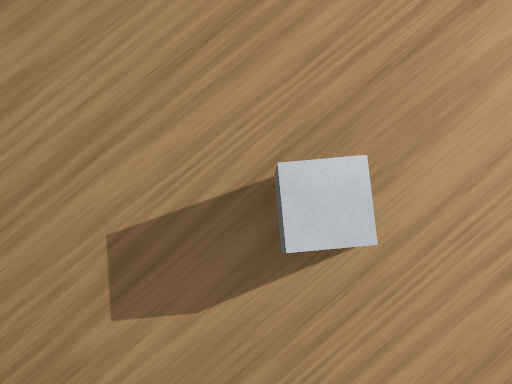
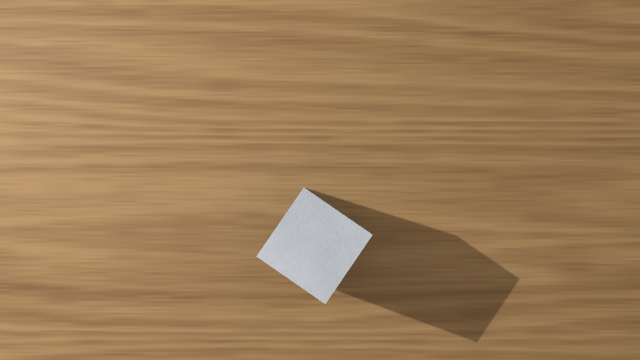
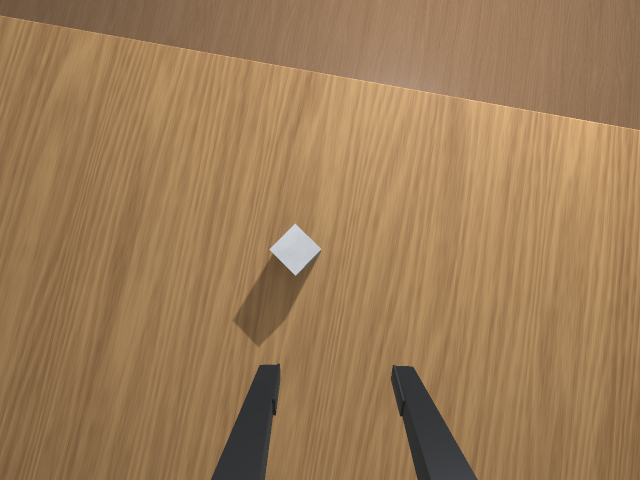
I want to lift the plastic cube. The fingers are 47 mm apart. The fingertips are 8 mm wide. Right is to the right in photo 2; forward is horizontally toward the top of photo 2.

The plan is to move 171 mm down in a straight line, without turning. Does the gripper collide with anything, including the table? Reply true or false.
true
